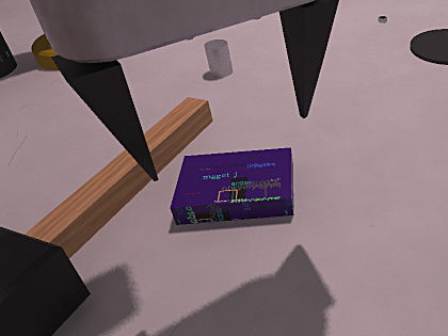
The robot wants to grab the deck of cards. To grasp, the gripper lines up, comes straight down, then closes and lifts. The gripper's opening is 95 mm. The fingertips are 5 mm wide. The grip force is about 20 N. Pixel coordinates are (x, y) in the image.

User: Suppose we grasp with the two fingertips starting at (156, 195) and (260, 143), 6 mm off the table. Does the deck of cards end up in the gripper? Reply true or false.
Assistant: false
